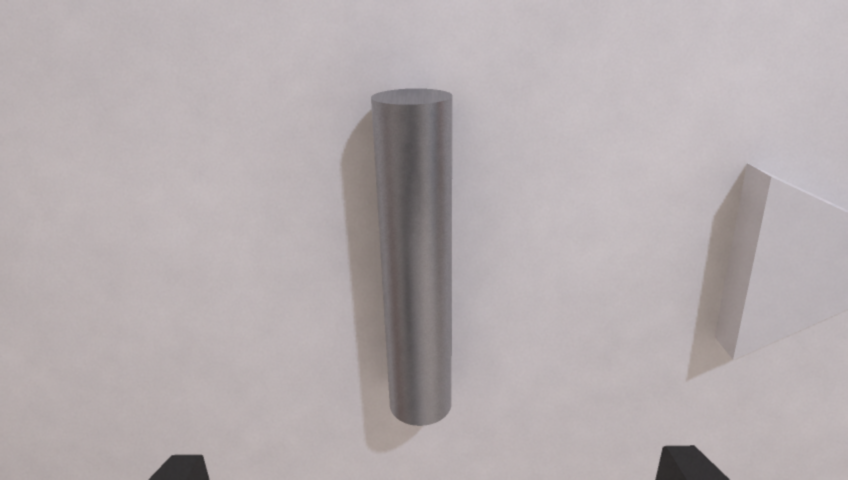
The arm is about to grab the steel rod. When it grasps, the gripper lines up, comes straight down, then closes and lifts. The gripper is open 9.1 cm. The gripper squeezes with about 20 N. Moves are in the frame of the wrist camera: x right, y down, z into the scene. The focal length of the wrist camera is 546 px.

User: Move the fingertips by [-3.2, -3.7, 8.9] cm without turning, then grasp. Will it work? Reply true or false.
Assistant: true

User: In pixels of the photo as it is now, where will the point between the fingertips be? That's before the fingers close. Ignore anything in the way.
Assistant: [341, 265]
